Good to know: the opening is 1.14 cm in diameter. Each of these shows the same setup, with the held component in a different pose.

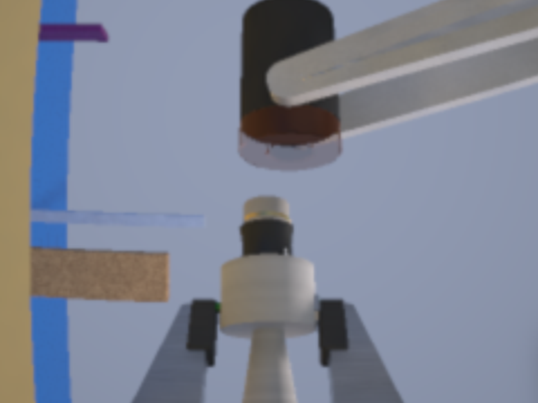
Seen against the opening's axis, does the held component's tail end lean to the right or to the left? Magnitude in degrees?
Right, 1.0 deg

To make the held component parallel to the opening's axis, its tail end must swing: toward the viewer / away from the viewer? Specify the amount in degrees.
Away, 6.0 deg

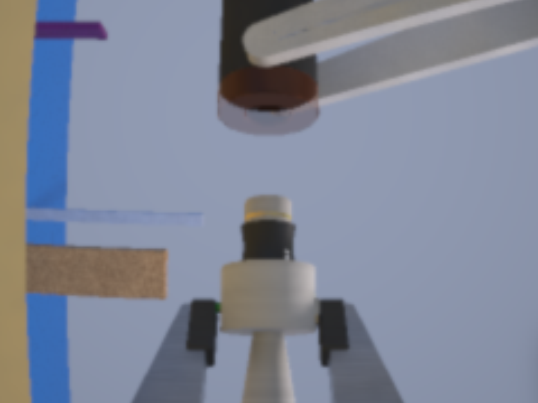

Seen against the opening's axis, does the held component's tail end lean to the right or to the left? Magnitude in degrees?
0.0 deg

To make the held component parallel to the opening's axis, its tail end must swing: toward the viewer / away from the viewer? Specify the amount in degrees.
0.0 deg

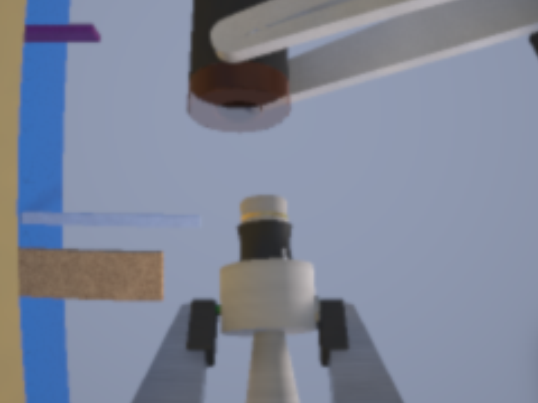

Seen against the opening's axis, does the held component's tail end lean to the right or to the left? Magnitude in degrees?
Right, 1.5 deg

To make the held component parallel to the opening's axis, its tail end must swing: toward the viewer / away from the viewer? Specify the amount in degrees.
Away, 0.1 deg

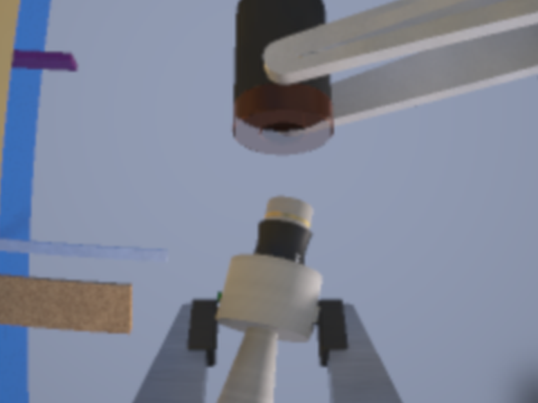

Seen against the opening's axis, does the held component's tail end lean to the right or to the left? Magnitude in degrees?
Left, 12.6 deg

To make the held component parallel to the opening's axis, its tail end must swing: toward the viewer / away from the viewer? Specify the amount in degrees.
0.0 deg

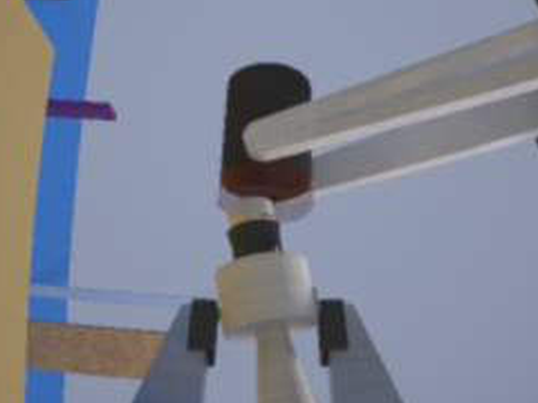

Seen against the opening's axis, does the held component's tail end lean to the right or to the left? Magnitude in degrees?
Right, 11.3 deg

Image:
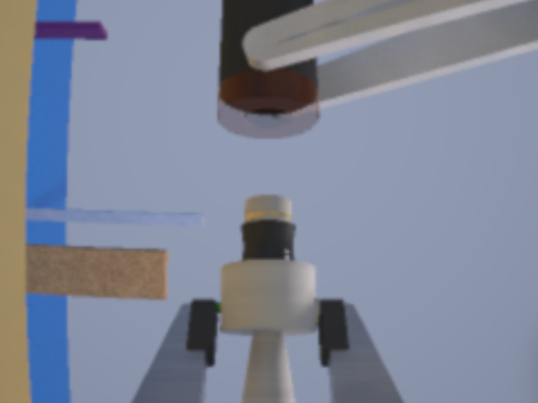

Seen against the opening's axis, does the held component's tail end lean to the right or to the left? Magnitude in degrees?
0.0 deg

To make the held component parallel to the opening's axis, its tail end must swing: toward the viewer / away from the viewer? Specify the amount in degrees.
0.0 deg

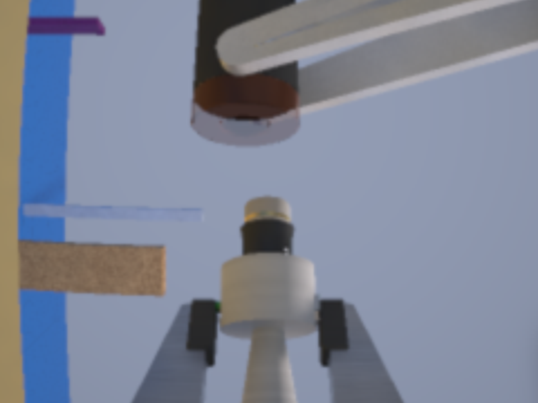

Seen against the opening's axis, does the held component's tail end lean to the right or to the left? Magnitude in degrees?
Right, 0.4 deg

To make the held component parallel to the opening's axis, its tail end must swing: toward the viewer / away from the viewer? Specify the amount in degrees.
Away, 8.5 deg

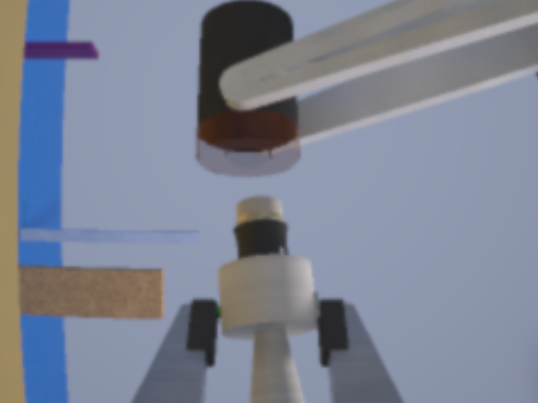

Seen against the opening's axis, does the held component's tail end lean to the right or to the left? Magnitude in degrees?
Right, 3.7 deg

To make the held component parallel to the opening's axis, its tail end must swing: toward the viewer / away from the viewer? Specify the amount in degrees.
Away, 4.1 deg
